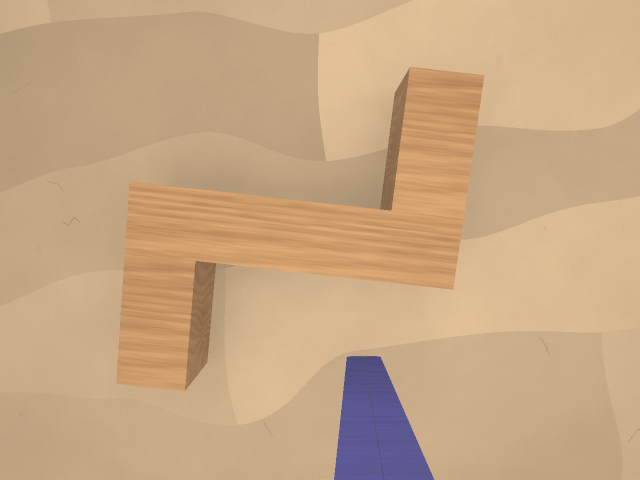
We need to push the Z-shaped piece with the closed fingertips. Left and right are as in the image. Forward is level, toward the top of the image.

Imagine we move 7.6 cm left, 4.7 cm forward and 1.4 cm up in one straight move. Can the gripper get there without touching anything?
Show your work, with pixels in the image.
Path of the gripper's tip: [362, 362] to [78, 211]
Height above the table: 1.5 cm to 3.0 cm
Nothing is in the way.
Answer: Yes.

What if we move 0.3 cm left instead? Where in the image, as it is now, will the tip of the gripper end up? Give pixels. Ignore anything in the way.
[352, 362]

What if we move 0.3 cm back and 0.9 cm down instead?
[359, 357]
